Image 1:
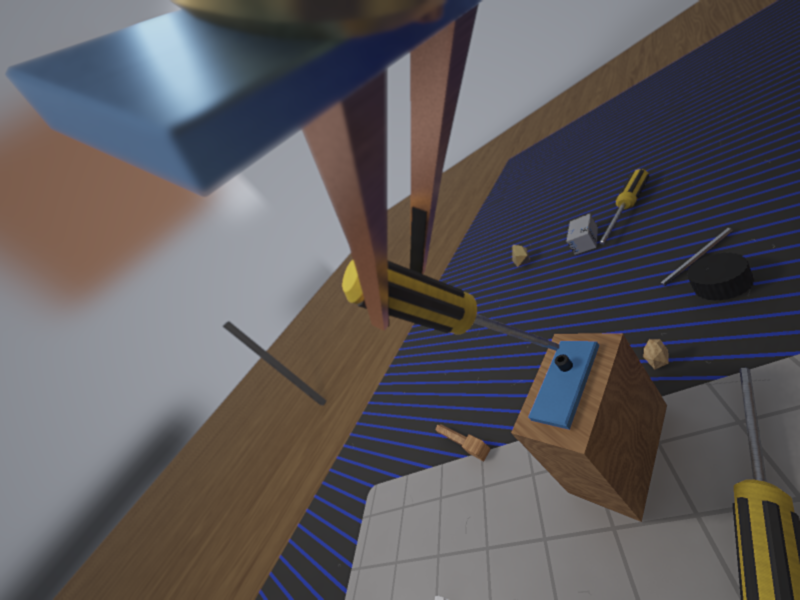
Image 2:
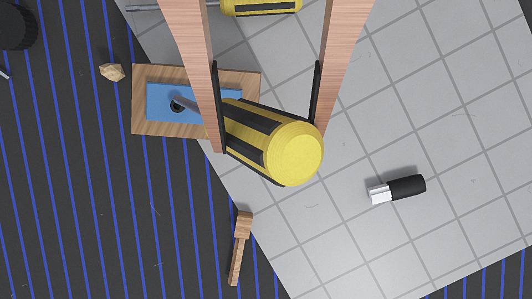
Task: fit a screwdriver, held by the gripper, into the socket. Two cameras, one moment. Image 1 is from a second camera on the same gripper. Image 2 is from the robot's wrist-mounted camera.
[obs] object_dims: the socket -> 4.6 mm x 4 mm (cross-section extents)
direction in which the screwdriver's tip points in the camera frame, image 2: [-0.46, -0.23, 0.86]
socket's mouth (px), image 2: [177, 105]
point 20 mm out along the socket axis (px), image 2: [168, 109]
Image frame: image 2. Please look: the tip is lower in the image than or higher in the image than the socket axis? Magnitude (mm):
higher, 5 mm
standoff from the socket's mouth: 14 mm
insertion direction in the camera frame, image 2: [0.00, -0.20, 0.98]
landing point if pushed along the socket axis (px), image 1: [568, 363]
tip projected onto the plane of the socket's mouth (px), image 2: [182, 96]
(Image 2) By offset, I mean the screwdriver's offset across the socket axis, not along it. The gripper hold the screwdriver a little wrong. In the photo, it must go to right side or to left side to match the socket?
Left side
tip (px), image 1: [556, 346]
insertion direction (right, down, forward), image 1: [0.64, 0.69, 0.35]
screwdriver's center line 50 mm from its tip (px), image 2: [209, 114]
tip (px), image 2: [176, 98]
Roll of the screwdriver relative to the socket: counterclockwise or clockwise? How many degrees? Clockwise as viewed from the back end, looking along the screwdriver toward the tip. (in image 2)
Can't tell exactly from this view: probably between 16.0 degrees clockwise and 13.0 degrees counterclockwise. I'd look again from closer, or from another side.
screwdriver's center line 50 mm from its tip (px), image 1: [491, 324]
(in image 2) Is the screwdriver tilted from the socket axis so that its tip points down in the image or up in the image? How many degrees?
up, 3.2 degrees
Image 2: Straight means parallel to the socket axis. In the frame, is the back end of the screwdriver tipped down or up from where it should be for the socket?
down
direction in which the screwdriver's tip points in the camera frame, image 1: [0.82, 0.28, 0.50]
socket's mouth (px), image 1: [560, 359]
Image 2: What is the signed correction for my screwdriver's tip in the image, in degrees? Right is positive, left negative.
27.3°
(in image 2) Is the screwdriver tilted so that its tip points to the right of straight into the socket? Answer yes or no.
no
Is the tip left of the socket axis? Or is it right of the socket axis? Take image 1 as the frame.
right
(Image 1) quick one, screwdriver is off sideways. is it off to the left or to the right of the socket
to the right
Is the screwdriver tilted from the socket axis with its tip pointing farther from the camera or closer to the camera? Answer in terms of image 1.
farther
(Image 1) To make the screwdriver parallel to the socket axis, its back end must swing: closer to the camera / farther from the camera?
farther
